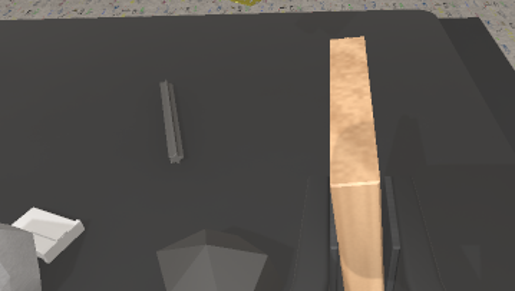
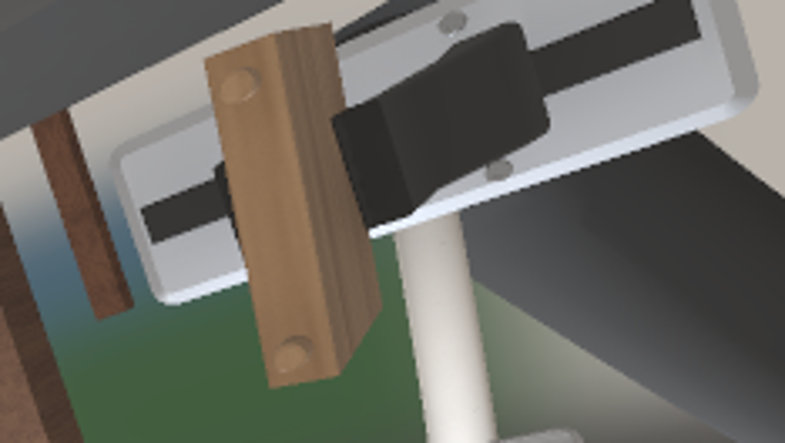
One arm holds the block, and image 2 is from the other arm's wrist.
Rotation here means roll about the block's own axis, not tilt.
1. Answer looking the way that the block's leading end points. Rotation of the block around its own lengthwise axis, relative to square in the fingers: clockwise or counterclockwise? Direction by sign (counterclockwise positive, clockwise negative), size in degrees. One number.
6

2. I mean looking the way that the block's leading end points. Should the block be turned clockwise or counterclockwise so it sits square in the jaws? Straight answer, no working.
Clockwise

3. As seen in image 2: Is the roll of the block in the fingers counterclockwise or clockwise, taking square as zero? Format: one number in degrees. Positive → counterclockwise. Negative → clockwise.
-6

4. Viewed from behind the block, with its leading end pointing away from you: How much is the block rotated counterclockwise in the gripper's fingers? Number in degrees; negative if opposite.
6
